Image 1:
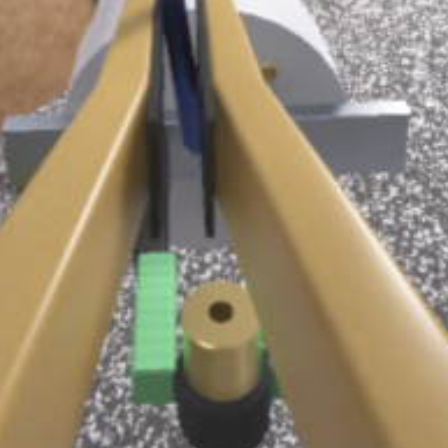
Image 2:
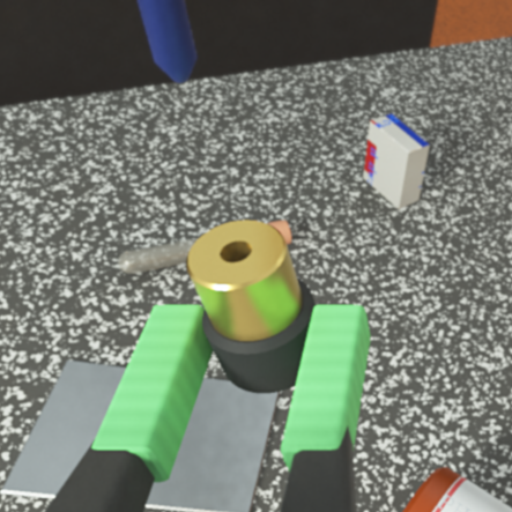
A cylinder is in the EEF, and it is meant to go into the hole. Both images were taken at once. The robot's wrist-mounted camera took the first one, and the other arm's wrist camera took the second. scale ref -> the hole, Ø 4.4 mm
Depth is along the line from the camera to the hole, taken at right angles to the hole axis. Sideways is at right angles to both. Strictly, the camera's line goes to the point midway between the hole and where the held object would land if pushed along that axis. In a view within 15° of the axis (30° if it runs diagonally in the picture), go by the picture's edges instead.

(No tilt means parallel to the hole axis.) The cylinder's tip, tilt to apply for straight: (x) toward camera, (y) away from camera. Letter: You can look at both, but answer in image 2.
x
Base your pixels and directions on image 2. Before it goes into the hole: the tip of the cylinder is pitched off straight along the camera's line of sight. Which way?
Away from the lens
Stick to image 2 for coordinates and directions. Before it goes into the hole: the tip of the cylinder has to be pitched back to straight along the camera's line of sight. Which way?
Toward the lens
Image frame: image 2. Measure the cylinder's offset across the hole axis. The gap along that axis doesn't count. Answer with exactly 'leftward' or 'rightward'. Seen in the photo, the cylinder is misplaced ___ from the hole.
rightward
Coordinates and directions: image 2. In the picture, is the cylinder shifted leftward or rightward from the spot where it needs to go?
It's shifted rightward.
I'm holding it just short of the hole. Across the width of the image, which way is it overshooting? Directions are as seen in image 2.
To the right.
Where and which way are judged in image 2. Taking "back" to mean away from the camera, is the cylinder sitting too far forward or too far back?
too far forward
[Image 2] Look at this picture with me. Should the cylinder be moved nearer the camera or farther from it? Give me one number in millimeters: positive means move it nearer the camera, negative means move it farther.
-4.8 mm
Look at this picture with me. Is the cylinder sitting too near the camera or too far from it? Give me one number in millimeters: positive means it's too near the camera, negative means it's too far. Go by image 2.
+4.8 mm
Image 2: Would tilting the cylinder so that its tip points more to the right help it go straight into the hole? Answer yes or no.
yes
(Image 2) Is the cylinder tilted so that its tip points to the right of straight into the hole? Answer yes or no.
no
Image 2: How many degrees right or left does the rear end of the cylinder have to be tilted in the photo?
5° left.
